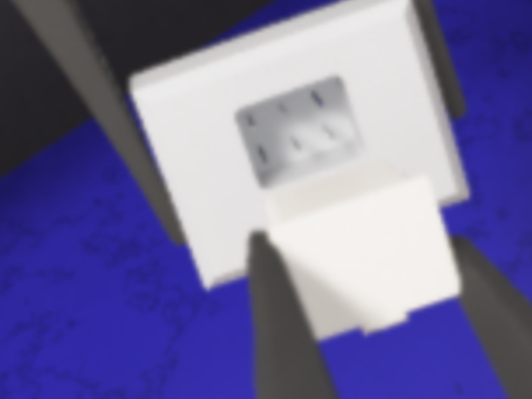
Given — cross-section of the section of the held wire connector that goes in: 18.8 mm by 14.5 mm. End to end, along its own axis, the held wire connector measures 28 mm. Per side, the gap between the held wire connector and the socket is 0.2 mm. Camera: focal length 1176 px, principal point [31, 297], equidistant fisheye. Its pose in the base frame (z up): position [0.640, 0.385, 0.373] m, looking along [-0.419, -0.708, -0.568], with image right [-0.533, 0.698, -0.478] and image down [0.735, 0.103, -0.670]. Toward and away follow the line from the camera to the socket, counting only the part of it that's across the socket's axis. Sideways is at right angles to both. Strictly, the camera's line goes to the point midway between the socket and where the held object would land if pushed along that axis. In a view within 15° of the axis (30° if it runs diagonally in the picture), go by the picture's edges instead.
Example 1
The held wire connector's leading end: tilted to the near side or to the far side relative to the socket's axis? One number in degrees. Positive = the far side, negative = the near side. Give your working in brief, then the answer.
Leading end at [340, 225]
20 mm back along its center line: [357, 249]
If it were straight, that would be at [365, 272]
The difference has a component of 23.8 px to the near side
At about 7.27 px/mm, that's 23.8 / 7.27 = 3.3 mm
Its back end leans asin(3.3 / 20) = 9° that way, so its leading end points to the far side
Answer: 9

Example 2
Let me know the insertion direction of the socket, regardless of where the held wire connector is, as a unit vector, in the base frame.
[-0.70, -0.64, -0.33]

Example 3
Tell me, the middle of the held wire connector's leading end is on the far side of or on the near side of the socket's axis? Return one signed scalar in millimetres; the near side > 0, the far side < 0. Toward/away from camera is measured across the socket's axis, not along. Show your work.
Leading end at [340, 225], socket at [300, 132]
Gap along the axis ≈ 29.6 mm
Pushed straight in, it lands at [311, 171]
Its miss has a component of 38.9 px to the far side
Scale that way ≈ 5.78 px/mm
Offset = 38.9 / 5.78 = 6.7 mm
Answer: -6.7

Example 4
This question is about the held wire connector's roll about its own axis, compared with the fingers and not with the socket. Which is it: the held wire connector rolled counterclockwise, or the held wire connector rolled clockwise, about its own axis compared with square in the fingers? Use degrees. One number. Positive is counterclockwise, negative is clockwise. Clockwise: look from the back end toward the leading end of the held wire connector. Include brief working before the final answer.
Across its leading end, its midline runs from [278, 246] to [401, 204]
Square in the fingers, that would run from [275, 222] to [404, 228]
So it's rolled about 21° counterclockwise
Answer: 21

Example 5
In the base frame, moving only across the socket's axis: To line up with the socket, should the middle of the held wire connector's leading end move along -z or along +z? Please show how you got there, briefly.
Move right ≈ 1.7 mm, along [-0.69, 0.72, 0.07]
Move to the far side ≈ -6.7 mm, along [0.19, 0.28, -0.94]
z: 1.7 × 0.07 + -6.7 × -0.94 = 6.4 mm
Answer: +z

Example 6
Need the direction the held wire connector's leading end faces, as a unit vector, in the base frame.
[-0.64, -0.61, -0.48]

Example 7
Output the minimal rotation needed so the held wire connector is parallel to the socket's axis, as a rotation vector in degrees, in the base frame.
[-6, 7, -1]

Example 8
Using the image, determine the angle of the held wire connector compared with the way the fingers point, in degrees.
16

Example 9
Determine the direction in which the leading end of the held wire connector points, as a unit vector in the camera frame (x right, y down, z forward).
[0.14, -0.21, 0.97]

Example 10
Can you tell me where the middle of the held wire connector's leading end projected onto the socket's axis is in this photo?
[328, 180]

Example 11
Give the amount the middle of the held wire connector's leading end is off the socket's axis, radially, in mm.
7.0

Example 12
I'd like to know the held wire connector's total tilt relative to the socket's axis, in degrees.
10
